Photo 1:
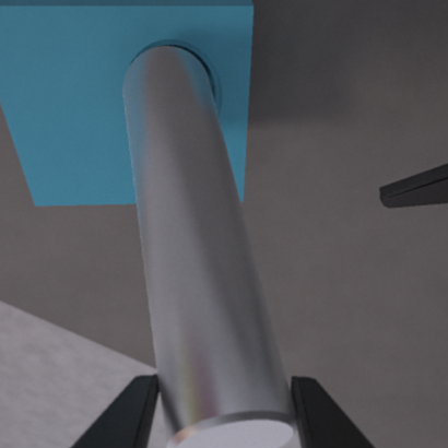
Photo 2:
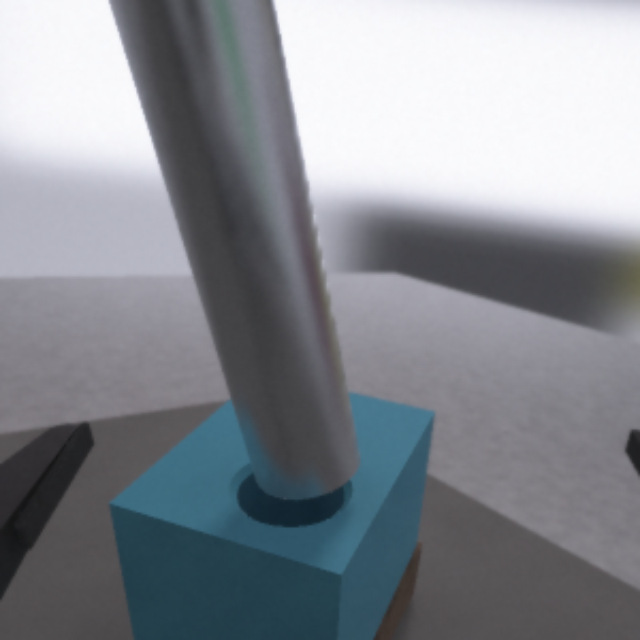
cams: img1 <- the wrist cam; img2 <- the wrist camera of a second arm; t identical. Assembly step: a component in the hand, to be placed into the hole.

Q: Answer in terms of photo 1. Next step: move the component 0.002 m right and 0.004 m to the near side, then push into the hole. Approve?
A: Not yet. That move goes the wrong way. Tilt the component's back end 7° left and 10° to the near side, pivoting on its tip. Move the component 0.002 m right and 0.004 m to the far side. Then slide it straight in.
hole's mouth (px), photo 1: (173, 97)
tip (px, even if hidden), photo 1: (166, 91)
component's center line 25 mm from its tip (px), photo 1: (176, 143)
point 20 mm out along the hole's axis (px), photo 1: (173, 125)
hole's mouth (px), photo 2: (291, 487)
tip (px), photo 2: (308, 469)
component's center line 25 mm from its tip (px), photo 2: (288, 386)
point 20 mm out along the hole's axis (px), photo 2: (291, 422)
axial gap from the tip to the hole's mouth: 0.006 m
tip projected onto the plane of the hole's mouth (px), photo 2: (308, 487)
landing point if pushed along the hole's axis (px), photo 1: (166, 84)
